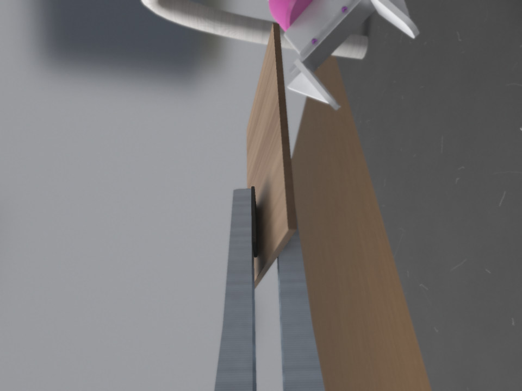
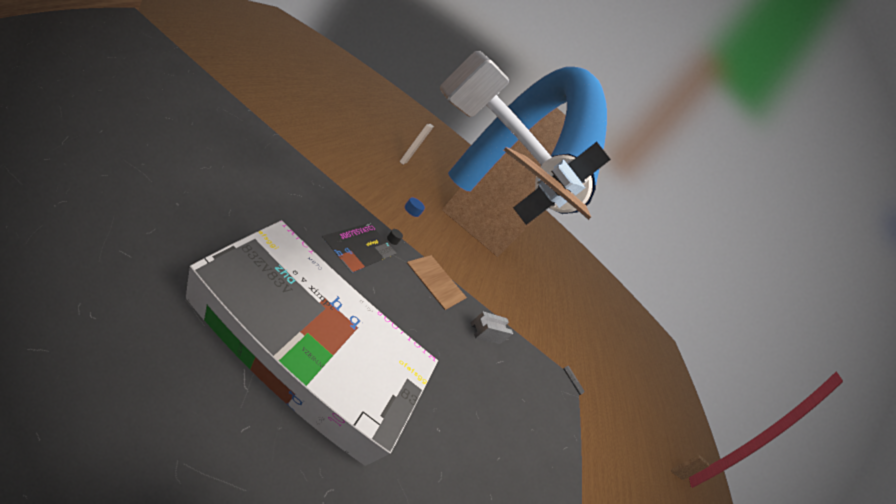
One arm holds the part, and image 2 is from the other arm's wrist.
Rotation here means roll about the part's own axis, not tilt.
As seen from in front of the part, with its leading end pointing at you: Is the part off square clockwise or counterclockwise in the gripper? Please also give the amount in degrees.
Counterclockwise, 13°
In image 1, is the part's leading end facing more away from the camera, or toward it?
Away
